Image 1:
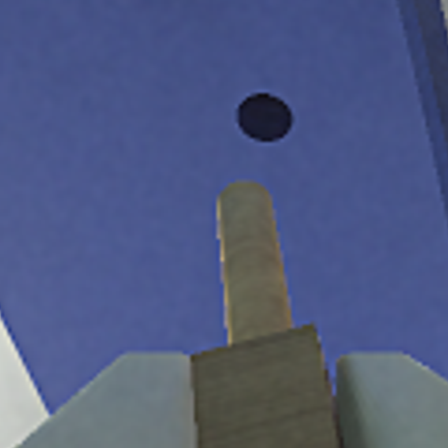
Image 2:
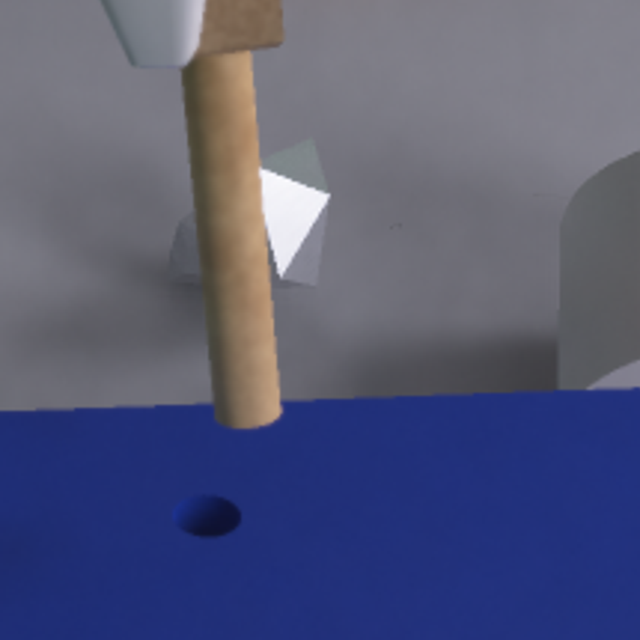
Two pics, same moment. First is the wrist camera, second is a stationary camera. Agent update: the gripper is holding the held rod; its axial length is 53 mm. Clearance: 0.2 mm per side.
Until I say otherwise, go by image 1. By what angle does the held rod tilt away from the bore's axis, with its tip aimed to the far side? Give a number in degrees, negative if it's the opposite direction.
11
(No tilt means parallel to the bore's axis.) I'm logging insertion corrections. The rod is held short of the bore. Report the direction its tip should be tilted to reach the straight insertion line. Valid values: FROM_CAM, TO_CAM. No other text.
TO_CAM
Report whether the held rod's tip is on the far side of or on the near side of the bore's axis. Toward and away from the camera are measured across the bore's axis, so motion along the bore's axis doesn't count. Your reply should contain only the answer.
Far side
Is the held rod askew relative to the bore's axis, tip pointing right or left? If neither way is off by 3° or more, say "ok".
Left
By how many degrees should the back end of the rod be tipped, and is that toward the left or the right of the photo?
9°, toward the left.
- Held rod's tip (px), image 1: (244, 205)
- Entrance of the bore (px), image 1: (264, 118)
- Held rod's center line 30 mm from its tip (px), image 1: (266, 381)
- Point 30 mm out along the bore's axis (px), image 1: (224, 307)
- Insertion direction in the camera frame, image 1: [0.17, -0.67, 0.72]
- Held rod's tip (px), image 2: (247, 414)
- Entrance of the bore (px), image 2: (207, 515)
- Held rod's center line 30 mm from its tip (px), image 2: (214, 47)
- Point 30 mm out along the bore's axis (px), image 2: (223, 203)
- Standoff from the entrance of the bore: 11.3 mm
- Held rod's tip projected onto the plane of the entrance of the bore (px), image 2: (240, 525)
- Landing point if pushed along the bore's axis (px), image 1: (257, 141)
